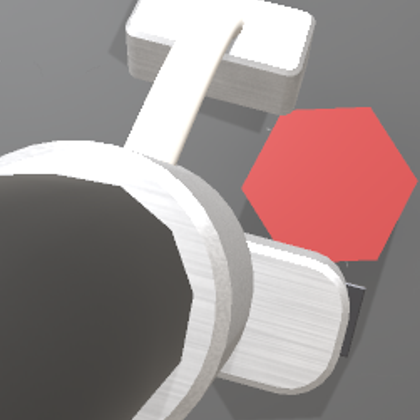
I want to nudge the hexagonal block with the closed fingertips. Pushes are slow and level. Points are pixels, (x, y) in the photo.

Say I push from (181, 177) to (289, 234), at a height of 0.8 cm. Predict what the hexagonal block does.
It slides, and turns counterclockwise by about 20° (seen from above).

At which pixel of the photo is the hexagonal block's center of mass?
(329, 185)

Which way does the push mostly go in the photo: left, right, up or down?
right
